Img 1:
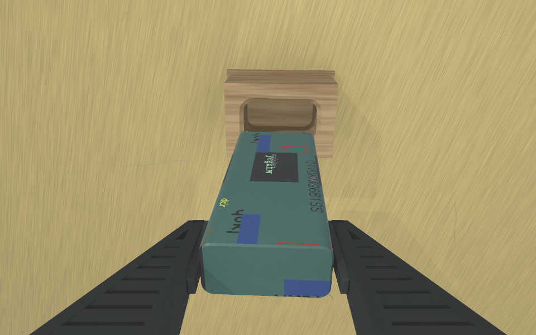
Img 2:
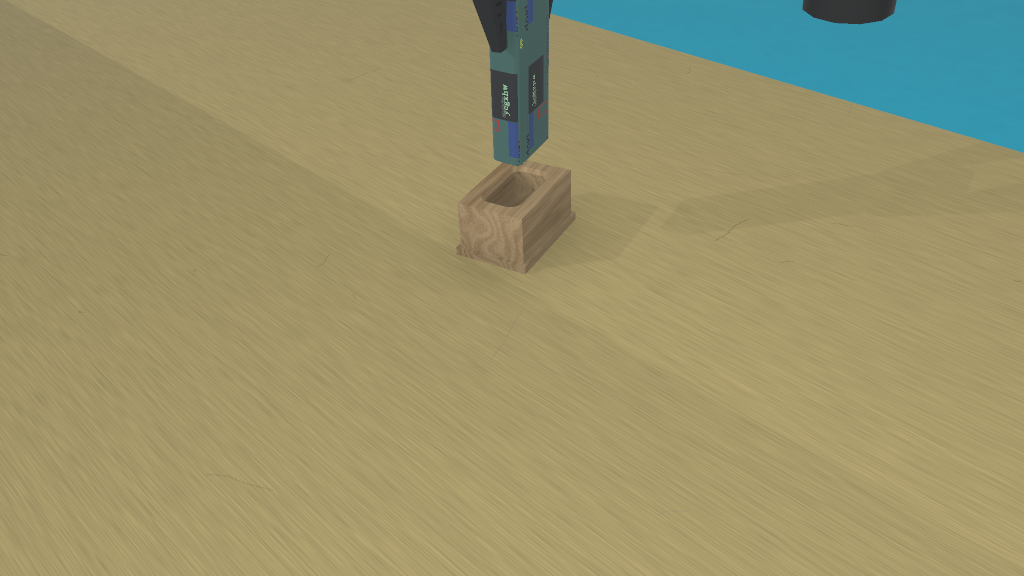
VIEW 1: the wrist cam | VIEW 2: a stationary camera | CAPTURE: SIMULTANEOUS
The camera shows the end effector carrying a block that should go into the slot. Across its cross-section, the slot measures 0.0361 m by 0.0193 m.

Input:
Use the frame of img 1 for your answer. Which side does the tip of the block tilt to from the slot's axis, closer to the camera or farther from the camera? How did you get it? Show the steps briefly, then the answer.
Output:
If it were straight, the block would be seen about 20° from end-on
It's seen about 22° from end-on
Its back end leans 22 - 20 = 2° farther from the camera, so its tip points closer to the camera
Final answer: closer
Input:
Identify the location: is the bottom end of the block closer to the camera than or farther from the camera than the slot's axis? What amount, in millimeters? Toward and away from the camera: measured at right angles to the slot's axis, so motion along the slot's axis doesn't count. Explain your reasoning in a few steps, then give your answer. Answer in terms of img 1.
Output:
Img 1: tip at [276, 148], slot at [280, 122]
Img 2: tip at [521, 148], slot at [515, 185]
Let g be the gap along the axis, d the offset away from img 1's camera, and s the offset to the right in img 1
s ≈ -1.9 mm
In img 1 it looks 11.6 mm out along the axis: 0.27 g + 0.96 d + 0.02 s = 11.6
In img 2 it looks 18.4 mm out along the axis: 0.87 g - 0.24 d + 0.44 s = 18.4
Solving: g = 23.6 mm, d = 5.5 mm
Final answer: 5.5 mm farther
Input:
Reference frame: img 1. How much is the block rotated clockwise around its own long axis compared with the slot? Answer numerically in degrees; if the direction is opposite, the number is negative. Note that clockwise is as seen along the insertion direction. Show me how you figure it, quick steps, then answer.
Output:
Across its tip, its midline runs from [240, 148] to [312, 149]
Matched to the slot, that would run from [240, 147] to [312, 149]
So it's rolled about 1° counterclockwise
Final answer: -1
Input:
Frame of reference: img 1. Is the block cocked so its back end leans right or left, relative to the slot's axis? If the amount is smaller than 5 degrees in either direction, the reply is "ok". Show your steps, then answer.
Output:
Tip at [276, 148]
50 mm back along its center line: [271, 207]
If it were straight, that would be at [275, 202]
The difference has a component of 4.4 px left
At about 3.14 px/mm, that's 4.4 / 3.14 = 1.4 mm
Its back end leans asin(1.4 / 50) = 2° that way, so its tip points right
Final answer: ok
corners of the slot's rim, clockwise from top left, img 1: [243, 102], [318, 103], [315, 141], [243, 140]
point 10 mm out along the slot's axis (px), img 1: [280, 127]
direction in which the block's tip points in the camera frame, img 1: [0.05, -0.42, 0.91]
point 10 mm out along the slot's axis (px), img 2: [514, 168]
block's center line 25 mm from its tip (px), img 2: [520, 102]
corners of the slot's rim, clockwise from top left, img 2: [481, 198], [516, 166], [547, 174], [514, 206]
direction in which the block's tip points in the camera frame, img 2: [0.02, 0.78, 0.63]
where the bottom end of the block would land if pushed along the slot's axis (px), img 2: [523, 189]
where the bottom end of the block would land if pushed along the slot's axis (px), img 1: [276, 132]
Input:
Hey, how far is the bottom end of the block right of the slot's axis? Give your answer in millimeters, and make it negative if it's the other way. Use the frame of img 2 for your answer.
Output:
+3.8
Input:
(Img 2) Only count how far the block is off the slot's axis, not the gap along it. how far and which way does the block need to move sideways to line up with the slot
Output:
3.8 mm left
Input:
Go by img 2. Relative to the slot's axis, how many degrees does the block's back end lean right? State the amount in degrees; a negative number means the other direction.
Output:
+1
